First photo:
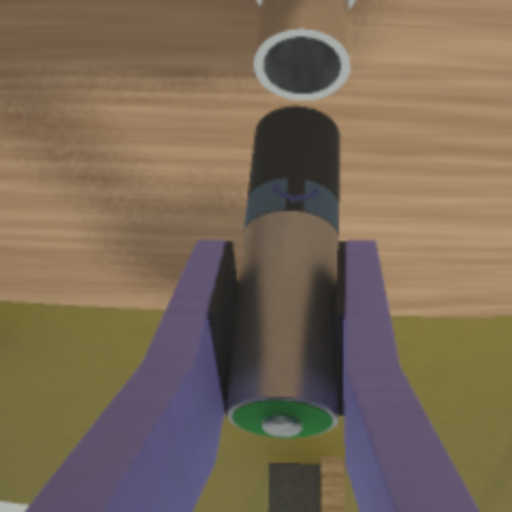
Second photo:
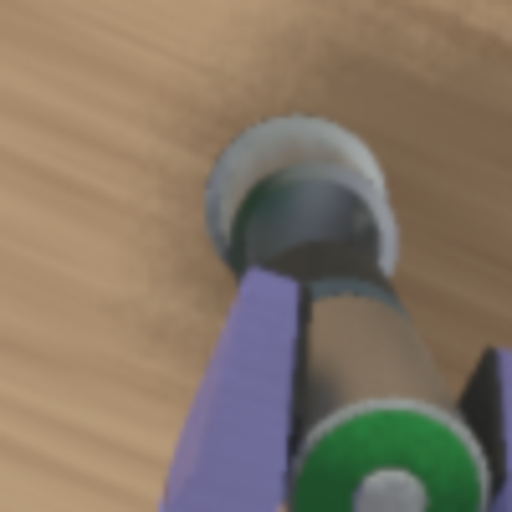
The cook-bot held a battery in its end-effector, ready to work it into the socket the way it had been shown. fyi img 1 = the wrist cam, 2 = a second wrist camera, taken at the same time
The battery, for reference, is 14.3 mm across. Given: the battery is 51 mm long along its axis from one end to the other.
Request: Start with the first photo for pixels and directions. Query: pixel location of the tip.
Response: (297, 135)
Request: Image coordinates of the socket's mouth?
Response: (302, 66)
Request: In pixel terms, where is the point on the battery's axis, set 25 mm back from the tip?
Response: (290, 259)
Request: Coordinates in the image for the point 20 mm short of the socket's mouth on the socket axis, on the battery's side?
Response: (299, 145)
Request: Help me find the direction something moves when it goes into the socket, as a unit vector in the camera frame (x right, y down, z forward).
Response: [-0.02, -0.80, 0.60]
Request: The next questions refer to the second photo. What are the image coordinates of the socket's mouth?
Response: (313, 245)
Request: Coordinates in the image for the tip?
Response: (321, 311)
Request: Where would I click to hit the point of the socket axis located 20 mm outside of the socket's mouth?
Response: (330, 284)
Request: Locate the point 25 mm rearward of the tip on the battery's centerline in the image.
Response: (349, 389)
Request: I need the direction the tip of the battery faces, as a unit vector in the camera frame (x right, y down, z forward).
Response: [-0.13, -0.26, 0.96]
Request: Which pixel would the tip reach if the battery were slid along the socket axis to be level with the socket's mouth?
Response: (305, 269)
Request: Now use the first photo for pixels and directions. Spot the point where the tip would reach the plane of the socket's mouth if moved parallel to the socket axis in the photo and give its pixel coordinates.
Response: (300, 55)
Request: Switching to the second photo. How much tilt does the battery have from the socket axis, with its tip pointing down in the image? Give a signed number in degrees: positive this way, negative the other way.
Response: -2
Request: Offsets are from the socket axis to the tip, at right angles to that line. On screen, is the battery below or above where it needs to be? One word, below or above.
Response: below
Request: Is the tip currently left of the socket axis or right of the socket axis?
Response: left
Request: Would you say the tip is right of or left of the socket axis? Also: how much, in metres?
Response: 0.001 m left
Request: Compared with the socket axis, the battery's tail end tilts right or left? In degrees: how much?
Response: 0°
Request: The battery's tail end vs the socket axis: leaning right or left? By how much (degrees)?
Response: 0°
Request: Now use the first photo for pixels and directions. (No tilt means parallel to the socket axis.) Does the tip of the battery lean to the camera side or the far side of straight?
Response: It leans to the far side, by 2°.
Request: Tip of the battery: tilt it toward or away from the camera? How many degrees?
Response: Toward, 2°
